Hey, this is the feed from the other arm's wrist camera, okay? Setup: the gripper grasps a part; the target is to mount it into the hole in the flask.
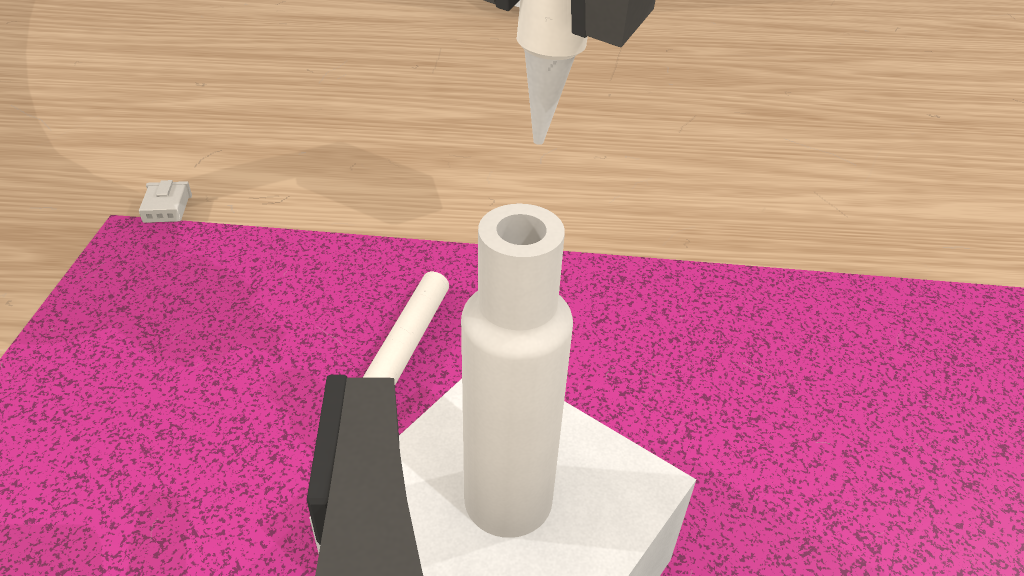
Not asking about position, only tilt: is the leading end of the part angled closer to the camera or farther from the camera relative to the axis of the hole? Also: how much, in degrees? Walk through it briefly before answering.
If it were straight, the part would be seen about 58° from end-on
It's seen about 60° from end-on
Its back end leans 60 - 58 = 2° farther from the camera, so its leading end points closer to the camera
Answer: 2° closer
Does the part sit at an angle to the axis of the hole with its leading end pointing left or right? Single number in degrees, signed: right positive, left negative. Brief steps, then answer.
Leading end at [538, 142]
20 mm back along its center line: [553, 24]
If it were straight, that would be at [545, 25]
The difference has a component of 8.0 px right
At about 6.73 px/mm, that's 8.0 / 6.73 = 1.2 mm
Its back end leans asin(1.2 / 20) = 3° that way, so its leading end points left
Answer: -3
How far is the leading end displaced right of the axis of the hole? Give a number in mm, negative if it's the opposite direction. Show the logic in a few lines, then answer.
Leading end at [538, 142], hole at [521, 229]
Gap along the axis ≈ 15.1 mm
Pushed straight in, it lands at [533, 215]
Its miss has a component of 11.6 px right
Scale that way ≈ 5.68 px/mm
Offset = 11.6 / 5.68 = 2.0 mm
Answer: 2.0
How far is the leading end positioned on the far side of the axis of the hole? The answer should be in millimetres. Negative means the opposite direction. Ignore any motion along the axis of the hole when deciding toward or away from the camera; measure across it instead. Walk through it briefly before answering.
Leading end at [538, 142], hole at [521, 229]
Gap along the axis ≈ 15.1 mm
Pushed straight in, it lands at [533, 215]
Its miss has a component of 14.5 px farther from the camera
Scale that way ≈ 3.47 px/mm
Offset = 14.5 / 3.47 = 4.2 mm
Answer: 4.2
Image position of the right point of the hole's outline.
[546, 230]
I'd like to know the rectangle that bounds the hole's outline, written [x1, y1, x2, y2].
[496, 214, 546, 245]
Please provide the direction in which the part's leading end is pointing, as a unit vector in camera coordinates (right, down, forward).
[-0.09, 0.76, 0.65]
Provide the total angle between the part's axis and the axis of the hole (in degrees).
4
